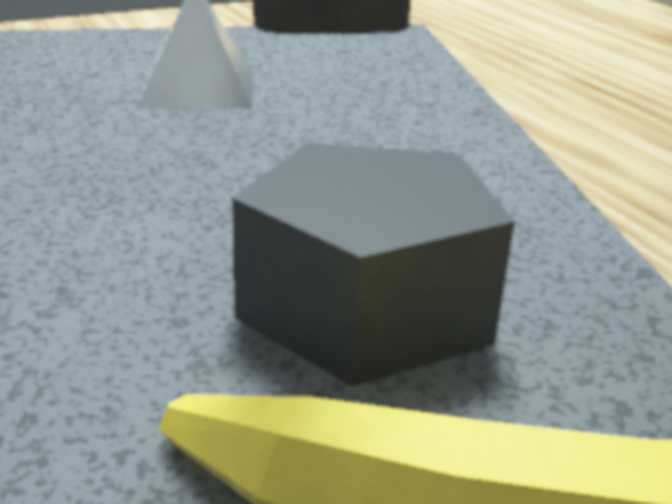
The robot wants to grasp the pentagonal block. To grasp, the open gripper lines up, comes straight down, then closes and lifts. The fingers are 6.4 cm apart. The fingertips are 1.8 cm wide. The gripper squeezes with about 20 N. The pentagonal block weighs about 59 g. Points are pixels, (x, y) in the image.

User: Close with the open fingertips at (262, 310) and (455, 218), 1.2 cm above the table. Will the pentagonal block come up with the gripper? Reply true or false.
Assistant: true
